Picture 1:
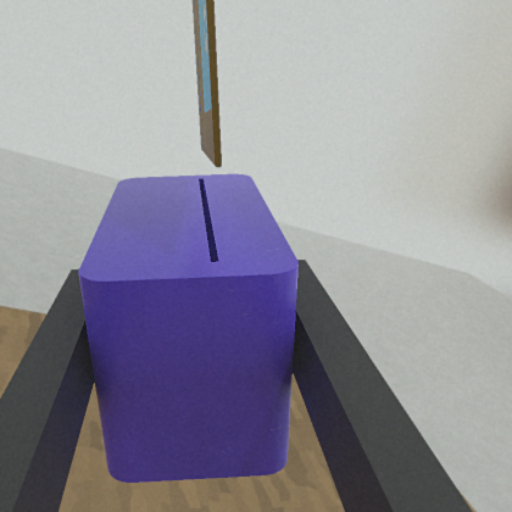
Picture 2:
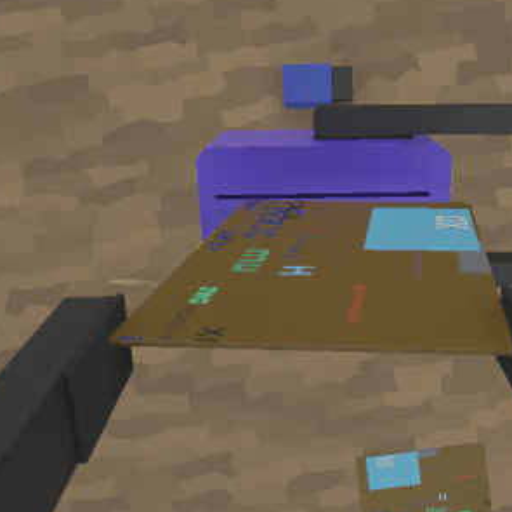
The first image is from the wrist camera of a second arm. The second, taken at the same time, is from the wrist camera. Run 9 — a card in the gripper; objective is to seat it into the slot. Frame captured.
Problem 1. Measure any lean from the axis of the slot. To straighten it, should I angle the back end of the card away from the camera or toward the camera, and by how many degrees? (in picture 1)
Toward the camera, 8 degrees
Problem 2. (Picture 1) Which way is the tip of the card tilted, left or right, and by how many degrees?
Right, 2 degrees
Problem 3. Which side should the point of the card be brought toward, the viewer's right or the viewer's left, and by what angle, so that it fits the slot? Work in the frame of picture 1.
The viewer's left, 2°
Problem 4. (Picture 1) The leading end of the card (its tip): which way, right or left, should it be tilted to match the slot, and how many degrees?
Left, 2°
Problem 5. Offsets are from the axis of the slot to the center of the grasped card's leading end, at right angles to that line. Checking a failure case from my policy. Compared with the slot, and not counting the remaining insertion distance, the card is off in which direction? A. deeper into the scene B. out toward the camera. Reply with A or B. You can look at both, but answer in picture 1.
B
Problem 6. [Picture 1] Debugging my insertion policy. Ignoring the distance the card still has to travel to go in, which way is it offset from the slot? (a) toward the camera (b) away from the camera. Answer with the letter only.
a
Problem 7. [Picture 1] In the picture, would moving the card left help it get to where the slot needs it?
Yes
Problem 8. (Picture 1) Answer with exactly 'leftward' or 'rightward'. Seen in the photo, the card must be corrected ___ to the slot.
leftward
